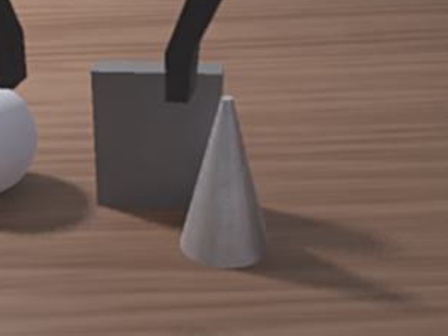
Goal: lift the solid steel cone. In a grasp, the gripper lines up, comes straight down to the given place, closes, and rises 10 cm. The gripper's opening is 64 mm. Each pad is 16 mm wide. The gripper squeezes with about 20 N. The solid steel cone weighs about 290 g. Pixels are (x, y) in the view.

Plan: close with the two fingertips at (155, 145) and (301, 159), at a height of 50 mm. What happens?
It's held firmly, and lifts cleanly.
